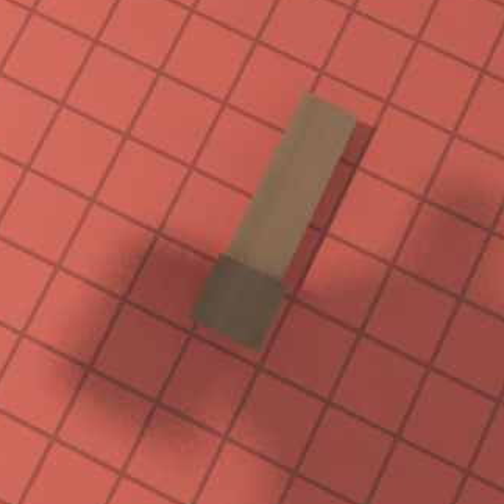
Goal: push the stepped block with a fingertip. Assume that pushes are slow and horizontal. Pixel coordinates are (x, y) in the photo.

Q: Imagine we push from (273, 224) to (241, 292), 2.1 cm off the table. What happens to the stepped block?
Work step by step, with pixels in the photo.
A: In the photo, it goes mostly down.
The center of mass is at (261, 250).
The push's line passes through the center of mass.
Pushing down, through the center of mass, slides it with almost no turn.
Answer: It slides along with almost no turn.
